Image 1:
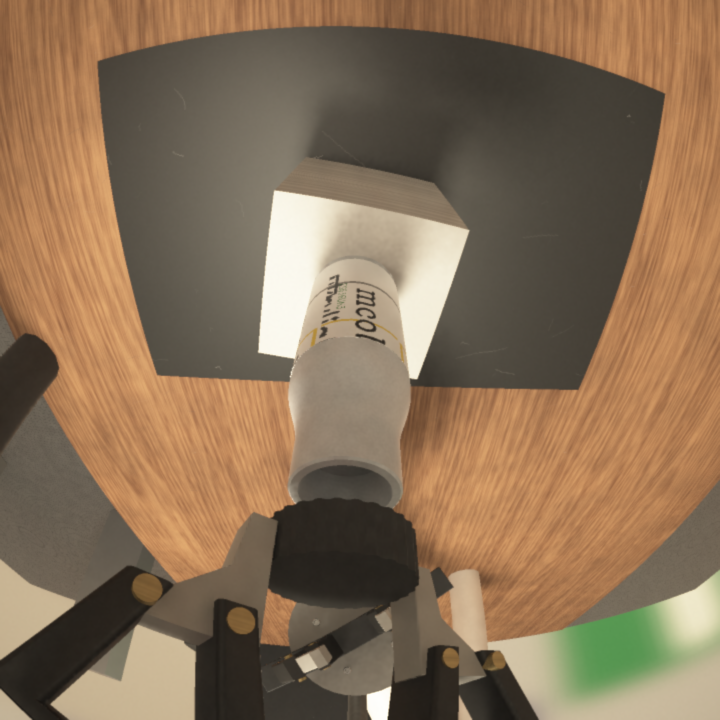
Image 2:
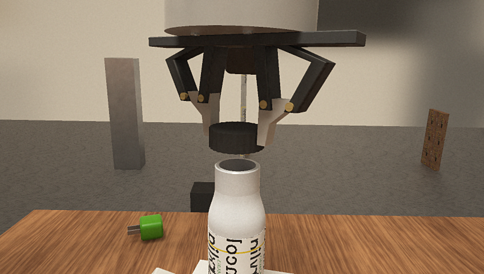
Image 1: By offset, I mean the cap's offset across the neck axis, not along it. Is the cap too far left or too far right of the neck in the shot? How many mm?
Left, 0.6 mm
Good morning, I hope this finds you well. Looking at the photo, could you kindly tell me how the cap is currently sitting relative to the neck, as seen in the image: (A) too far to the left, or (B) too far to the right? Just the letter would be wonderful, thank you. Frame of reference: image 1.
A
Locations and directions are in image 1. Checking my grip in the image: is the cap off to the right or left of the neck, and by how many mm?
Left, 0.6 mm
